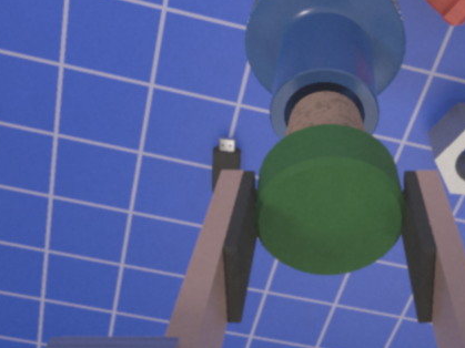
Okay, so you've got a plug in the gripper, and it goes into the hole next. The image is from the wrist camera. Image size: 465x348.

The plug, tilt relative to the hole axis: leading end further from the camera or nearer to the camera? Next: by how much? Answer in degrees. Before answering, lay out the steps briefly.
If it were straight, the plug would be seen about 37° from end-on
It's seen about 35° from end-on
Its tail end leans 37 - 35 = 2° nearer to the camera, so its leading end points further from the camera
Answer: further, 2°
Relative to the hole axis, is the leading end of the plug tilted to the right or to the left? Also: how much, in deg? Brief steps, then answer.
Leading end at (325, 121)
20 mm back along its center line: (328, 184)
If it were straight, that would be at (324, 187)
The difference has a component of 3.9 px to the right
At about 5.32 px/mm, that's 3.9 / 5.32 = 0.7 mm
Its tail end leans asin(0.7 / 20) = 2° that way, so its leading end points to the left
Answer: left, 2°
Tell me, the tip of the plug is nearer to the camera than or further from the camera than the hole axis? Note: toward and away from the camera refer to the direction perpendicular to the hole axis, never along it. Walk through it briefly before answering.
Leading end at (325, 121), hole at (324, 116)
Gap along the axis ≈ 7.1 mm
Pushed straight in, it lands at (325, 103)
Its miss has a component of 13.0 px nearer to the camera
Scale that way ≈ 3.5 px/mm
Offset = 13.0 / 3.5 = 3.7 mm
Answer: nearer
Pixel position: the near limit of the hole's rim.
(324, 81)
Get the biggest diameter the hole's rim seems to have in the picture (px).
81 px
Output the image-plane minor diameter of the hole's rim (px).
66 px
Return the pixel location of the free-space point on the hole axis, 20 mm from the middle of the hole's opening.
(323, 175)
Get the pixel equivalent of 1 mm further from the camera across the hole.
3.5
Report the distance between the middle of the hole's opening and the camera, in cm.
13.0 cm
